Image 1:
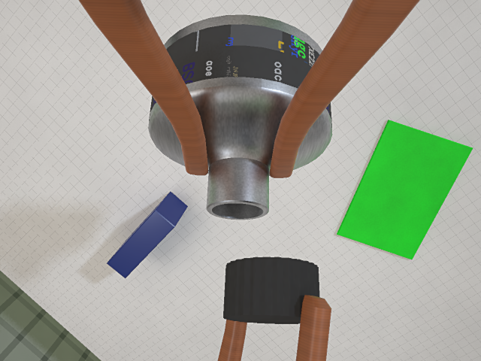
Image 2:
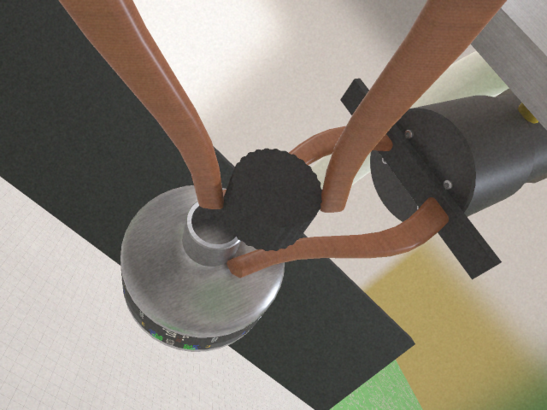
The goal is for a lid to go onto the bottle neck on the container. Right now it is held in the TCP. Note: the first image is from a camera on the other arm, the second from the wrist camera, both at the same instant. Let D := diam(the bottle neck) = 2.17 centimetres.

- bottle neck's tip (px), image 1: [237, 211]
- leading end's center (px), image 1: [271, 267]
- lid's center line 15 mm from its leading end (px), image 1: [271, 319]
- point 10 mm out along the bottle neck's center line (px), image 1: [236, 239]
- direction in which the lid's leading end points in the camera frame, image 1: [0.04, -0.91, 0.41]
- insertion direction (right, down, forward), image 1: [0.03, -0.93, 0.37]
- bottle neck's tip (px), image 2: [216, 222]
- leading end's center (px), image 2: [264, 211]
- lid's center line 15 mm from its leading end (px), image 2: [278, 186]
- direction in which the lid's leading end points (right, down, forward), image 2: [-0.28, 0.52, 0.81]
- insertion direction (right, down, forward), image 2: [-0.25, 0.50, 0.83]
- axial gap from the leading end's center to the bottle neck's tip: 20.2 mm
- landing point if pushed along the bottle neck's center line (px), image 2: [251, 239]
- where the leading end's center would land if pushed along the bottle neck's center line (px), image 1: [271, 204]

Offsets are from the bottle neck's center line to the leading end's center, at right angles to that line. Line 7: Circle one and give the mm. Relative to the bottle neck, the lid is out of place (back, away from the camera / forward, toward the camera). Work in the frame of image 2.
Forward, toward the camera, 1.2 mm

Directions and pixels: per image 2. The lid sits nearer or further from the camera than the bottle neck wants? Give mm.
Nearer, 1.2 mm.

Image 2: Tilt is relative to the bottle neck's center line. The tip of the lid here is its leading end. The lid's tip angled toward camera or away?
toward
